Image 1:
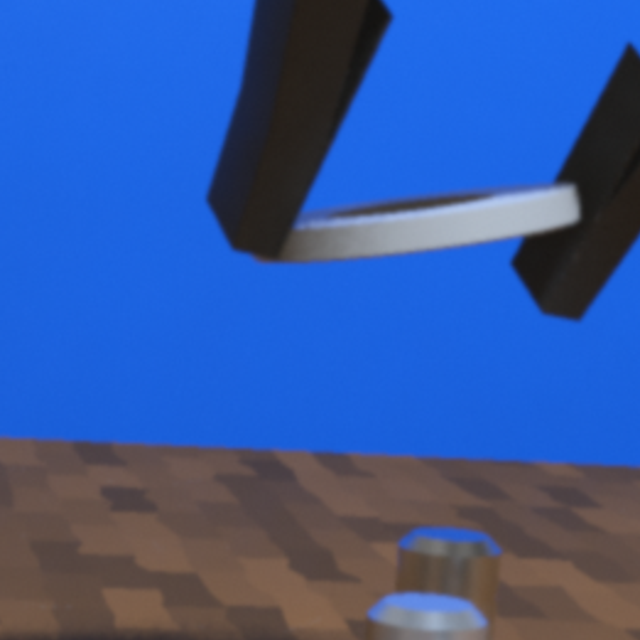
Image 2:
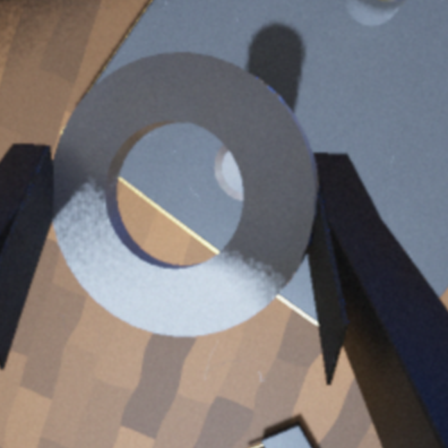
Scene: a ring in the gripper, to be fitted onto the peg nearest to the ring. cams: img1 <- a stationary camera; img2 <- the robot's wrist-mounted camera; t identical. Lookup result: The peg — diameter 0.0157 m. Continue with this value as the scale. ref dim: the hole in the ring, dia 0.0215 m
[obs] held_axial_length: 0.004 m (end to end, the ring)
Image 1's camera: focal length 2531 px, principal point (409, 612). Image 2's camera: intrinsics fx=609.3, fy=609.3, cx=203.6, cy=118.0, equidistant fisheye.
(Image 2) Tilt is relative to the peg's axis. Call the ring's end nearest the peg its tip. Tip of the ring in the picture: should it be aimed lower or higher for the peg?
higher
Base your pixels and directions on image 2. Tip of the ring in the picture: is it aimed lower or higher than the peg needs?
lower
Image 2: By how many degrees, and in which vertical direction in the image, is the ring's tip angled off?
5° down
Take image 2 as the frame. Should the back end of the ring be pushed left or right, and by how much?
Right, 10°
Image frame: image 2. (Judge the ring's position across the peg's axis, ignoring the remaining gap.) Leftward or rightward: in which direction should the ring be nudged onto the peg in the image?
Rightward
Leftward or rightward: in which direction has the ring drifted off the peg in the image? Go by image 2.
Leftward
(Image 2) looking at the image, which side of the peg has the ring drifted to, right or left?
left
